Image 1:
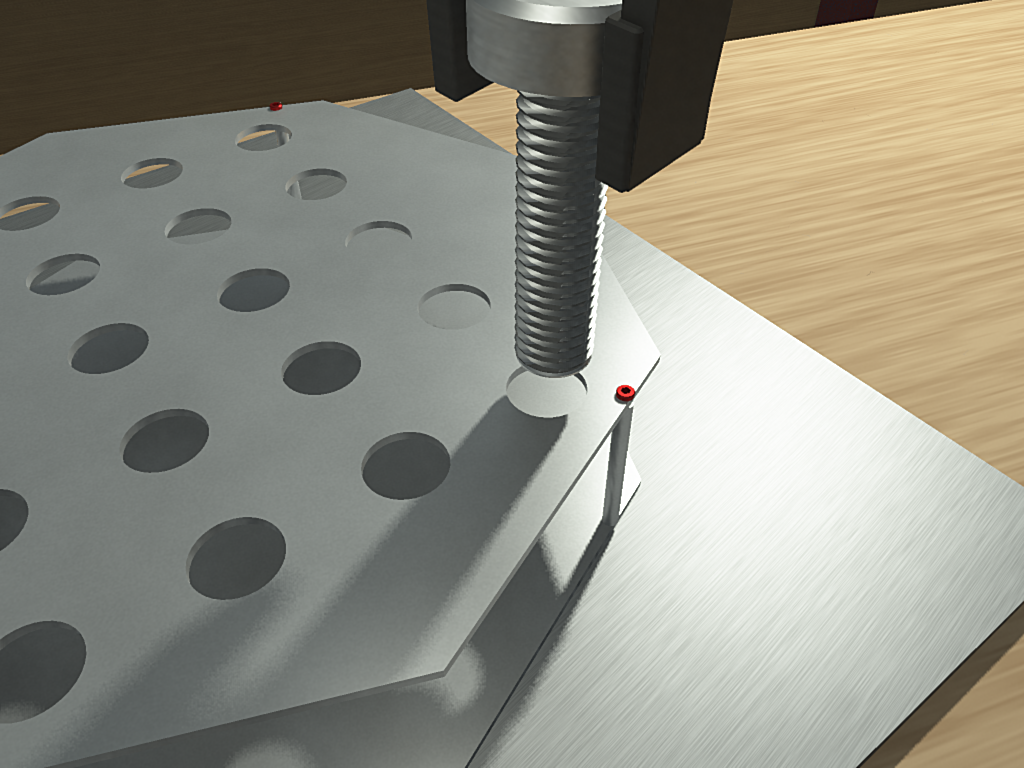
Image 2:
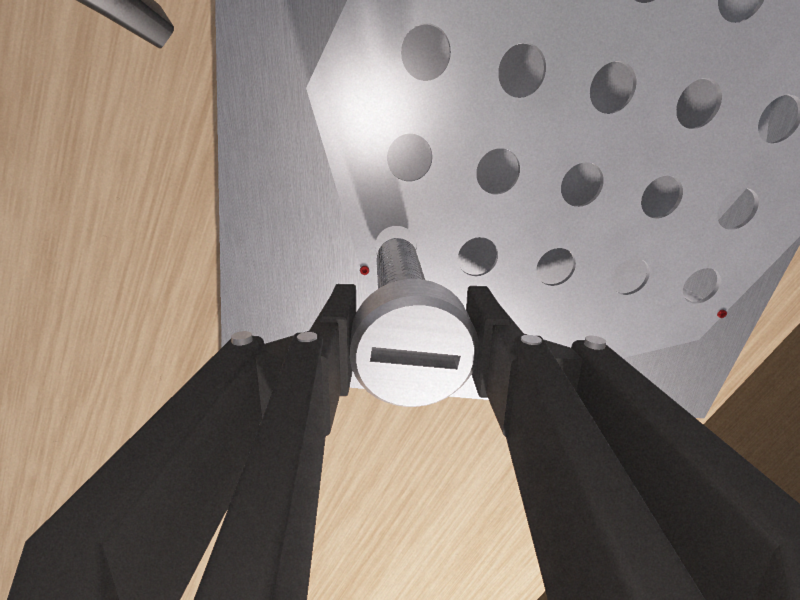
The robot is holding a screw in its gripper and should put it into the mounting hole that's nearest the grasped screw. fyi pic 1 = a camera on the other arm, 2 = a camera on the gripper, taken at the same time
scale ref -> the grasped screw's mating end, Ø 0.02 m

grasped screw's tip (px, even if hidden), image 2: [396, 256]
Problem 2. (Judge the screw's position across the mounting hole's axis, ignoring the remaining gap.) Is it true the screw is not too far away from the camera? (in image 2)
No
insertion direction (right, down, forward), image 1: [0.01, 0.72, 0.69]
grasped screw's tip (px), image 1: [553, 353]
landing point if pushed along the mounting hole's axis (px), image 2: [395, 250]
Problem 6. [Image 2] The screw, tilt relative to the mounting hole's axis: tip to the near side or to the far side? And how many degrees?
1 degree to the near side
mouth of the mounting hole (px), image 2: [396, 246]
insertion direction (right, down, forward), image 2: [-0.06, -0.40, 0.91]
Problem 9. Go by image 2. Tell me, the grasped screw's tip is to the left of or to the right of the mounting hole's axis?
left
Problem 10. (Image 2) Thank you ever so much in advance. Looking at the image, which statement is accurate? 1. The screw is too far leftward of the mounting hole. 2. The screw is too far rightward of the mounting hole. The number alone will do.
1
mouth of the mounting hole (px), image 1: [546, 388]
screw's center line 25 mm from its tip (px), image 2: [400, 275]
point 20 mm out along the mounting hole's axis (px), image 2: [398, 258]
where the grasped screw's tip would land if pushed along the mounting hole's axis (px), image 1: [552, 384]
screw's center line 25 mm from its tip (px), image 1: [557, 272]
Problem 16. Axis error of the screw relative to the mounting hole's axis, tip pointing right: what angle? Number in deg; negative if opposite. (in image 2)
0
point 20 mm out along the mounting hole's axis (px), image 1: [548, 329]
